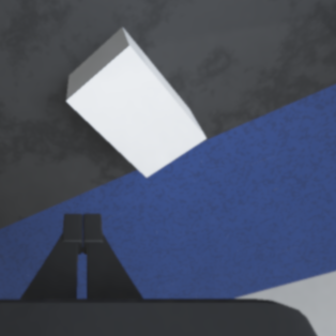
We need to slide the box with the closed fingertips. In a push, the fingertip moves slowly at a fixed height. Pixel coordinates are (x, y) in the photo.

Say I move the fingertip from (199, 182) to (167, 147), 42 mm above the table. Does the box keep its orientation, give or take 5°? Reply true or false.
true
